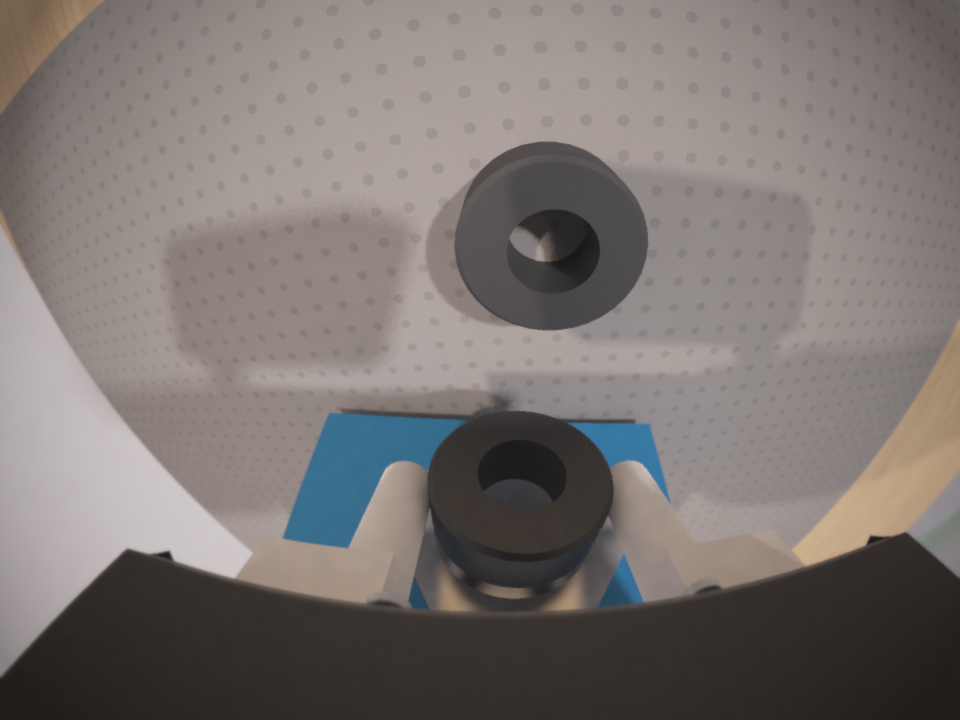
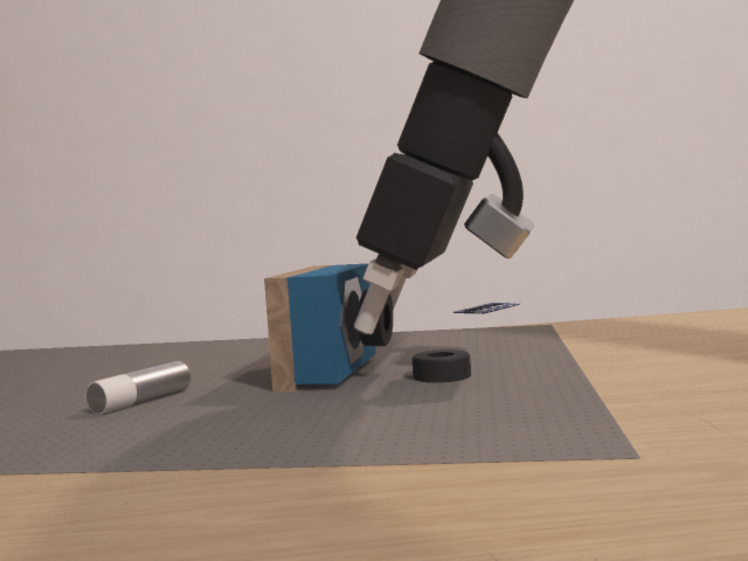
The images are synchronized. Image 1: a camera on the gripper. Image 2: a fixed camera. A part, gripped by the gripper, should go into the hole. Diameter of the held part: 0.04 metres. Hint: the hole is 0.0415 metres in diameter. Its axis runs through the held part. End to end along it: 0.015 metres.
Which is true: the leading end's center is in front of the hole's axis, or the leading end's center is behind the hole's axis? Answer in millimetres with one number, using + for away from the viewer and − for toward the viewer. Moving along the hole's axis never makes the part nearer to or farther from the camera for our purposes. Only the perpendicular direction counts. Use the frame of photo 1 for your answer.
-1.2

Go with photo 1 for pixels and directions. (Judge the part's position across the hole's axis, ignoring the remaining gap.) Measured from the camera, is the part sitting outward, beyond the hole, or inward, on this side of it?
Inward

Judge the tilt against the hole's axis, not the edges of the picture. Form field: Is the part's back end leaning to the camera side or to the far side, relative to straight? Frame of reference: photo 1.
The back end leans 3° to the far side.
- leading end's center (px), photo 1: (516, 510)
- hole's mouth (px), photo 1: (514, 522)
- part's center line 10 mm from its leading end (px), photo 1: (520, 487)
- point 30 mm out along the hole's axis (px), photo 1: (522, 453)
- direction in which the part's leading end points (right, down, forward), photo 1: [-0.02, 0.79, 0.61]
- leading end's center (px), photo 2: (366, 317)
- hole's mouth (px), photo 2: (354, 319)
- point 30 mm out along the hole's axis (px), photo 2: (395, 318)
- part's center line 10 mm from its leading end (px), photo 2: (379, 317)
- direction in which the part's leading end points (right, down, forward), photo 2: [-0.96, 0.00, 0.26]
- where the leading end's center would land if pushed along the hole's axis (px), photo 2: (354, 317)
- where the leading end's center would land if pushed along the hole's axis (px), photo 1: (514, 526)

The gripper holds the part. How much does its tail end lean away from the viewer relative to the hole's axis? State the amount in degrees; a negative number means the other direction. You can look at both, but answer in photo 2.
-1
